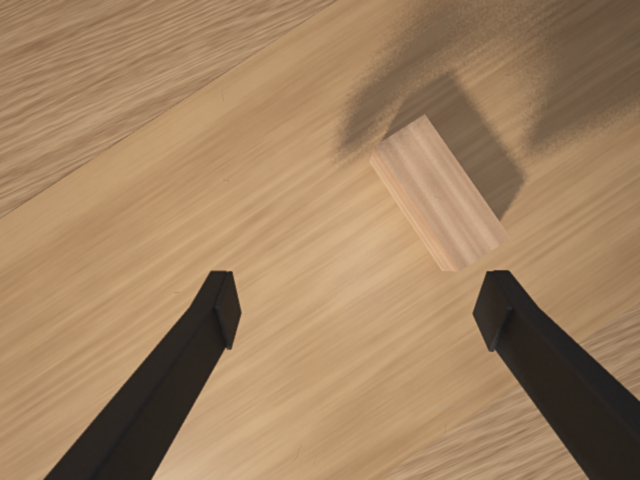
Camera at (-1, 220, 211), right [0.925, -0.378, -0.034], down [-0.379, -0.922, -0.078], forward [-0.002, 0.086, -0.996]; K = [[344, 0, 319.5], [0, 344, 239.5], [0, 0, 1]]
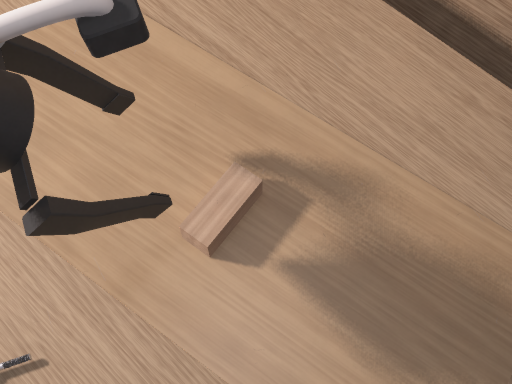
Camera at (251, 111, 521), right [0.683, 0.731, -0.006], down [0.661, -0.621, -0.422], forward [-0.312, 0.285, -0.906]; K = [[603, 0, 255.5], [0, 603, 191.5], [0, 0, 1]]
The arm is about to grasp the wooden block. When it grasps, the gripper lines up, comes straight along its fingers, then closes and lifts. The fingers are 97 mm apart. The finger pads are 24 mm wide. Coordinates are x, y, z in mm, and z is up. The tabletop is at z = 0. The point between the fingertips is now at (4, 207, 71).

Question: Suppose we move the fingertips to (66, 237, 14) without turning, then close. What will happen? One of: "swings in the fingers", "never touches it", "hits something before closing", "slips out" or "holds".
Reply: holds

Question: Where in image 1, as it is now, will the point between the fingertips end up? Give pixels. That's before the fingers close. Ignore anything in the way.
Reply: (429, 196)

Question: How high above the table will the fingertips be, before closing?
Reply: 14 mm

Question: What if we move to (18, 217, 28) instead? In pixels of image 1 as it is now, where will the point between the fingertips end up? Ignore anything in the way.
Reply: (368, 259)

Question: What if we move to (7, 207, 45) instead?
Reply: (358, 286)

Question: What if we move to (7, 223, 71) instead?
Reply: (348, 252)

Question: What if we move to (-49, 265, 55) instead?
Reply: (200, 217)
